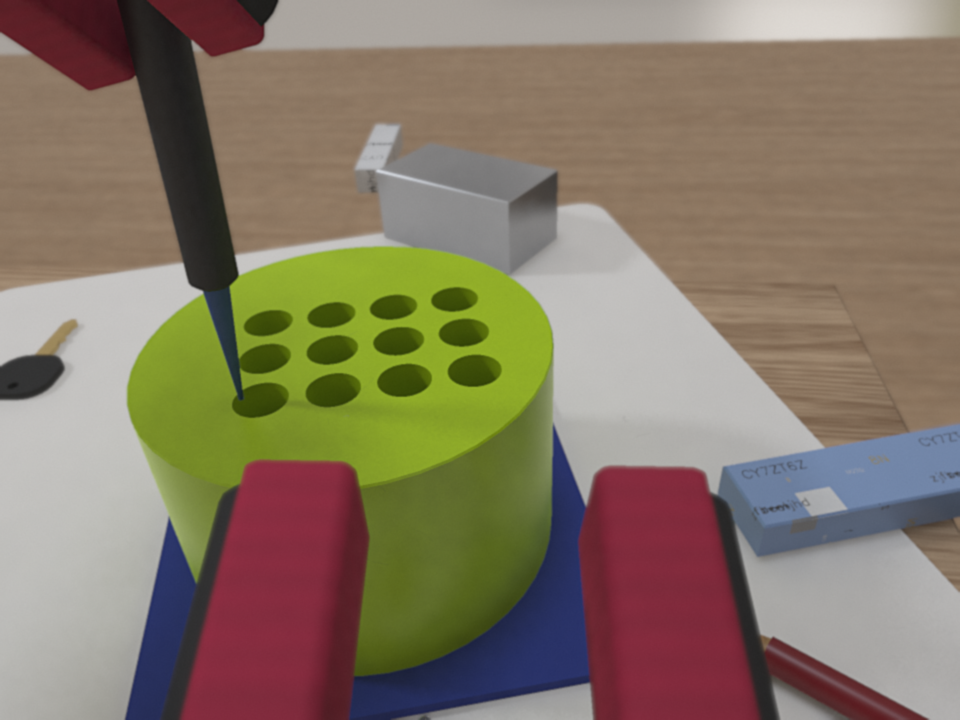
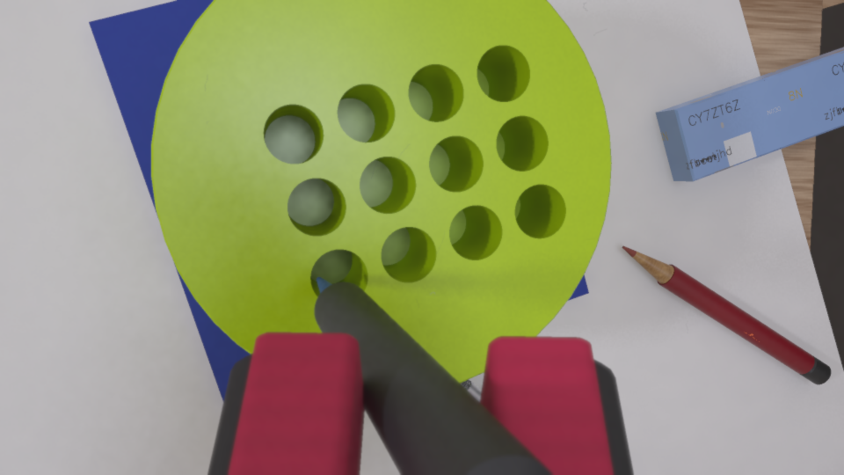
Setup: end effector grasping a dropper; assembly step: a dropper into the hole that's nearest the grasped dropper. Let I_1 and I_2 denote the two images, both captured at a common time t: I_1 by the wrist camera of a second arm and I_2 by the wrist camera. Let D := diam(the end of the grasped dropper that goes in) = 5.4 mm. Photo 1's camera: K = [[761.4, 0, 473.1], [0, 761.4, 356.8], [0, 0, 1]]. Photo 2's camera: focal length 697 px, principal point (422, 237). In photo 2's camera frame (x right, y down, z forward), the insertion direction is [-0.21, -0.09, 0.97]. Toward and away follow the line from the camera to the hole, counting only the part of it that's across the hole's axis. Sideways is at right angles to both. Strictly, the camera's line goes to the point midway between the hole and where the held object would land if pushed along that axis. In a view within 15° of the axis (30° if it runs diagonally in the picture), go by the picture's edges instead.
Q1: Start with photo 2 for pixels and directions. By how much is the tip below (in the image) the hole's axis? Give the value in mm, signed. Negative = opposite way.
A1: 0

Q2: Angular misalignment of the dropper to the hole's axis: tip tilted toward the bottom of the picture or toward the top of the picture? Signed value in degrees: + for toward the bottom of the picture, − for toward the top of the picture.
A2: -1

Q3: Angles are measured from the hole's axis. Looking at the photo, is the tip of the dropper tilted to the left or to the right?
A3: To the left.

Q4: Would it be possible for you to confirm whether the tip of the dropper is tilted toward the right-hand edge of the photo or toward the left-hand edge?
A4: It is tilted toward the left-hand edge.

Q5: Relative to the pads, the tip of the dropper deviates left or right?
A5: Left

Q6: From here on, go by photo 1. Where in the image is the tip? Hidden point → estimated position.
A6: (241, 398)

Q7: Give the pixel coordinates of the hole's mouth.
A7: (260, 399)

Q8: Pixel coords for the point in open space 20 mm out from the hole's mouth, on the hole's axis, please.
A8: (239, 321)

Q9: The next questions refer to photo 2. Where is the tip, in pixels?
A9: (319, 279)

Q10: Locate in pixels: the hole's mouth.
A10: (339, 277)

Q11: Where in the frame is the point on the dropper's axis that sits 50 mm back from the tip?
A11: (365, 339)

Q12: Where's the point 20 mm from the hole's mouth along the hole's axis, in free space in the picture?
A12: (350, 294)

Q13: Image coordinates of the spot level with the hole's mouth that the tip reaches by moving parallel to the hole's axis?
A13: (319, 279)

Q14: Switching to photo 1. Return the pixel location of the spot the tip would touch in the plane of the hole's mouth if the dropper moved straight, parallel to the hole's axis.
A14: (241, 399)

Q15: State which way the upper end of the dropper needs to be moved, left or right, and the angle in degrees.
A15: Left, 2 degrees

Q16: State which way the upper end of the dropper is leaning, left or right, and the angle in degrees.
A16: Right, 2 degrees

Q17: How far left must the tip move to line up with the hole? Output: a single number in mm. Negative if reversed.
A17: -4

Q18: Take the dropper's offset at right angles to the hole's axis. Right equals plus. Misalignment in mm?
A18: -4 mm
